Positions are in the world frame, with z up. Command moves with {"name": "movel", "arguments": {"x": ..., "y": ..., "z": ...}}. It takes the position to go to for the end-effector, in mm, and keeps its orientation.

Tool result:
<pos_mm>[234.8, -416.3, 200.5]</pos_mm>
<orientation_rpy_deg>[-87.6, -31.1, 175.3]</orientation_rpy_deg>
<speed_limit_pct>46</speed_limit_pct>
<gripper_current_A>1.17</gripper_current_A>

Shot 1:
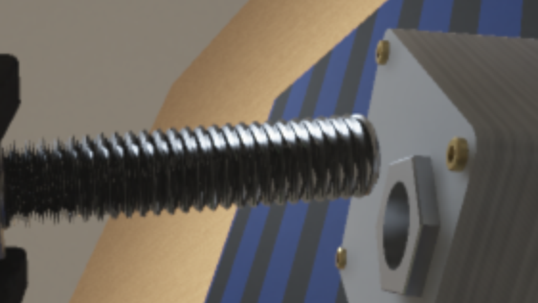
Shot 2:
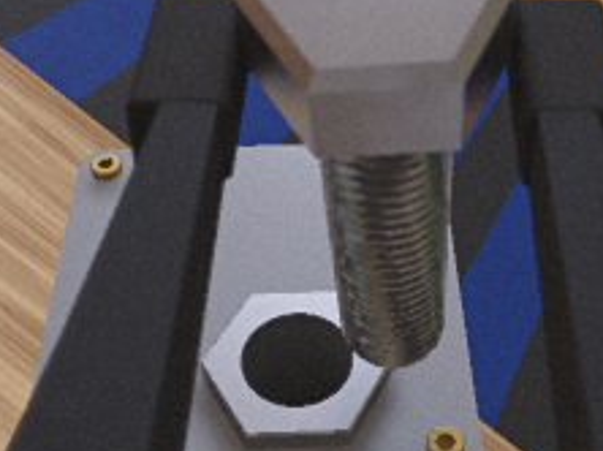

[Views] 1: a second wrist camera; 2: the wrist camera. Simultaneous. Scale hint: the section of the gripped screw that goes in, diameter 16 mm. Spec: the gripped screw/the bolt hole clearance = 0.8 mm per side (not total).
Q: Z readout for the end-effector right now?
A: 200.5 mm
